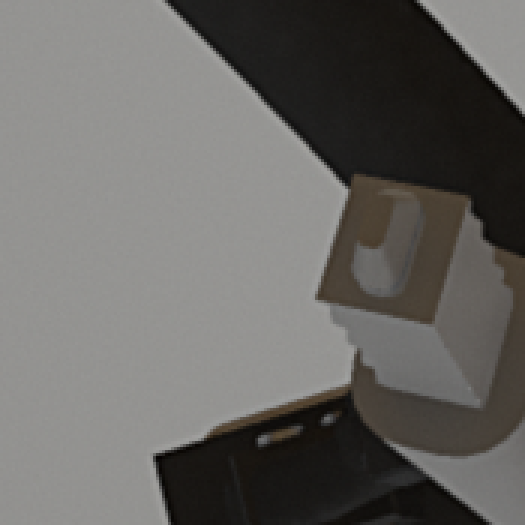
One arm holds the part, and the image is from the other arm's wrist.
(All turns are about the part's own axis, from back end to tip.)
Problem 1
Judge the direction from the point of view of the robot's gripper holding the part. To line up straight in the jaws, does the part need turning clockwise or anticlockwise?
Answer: clockwise
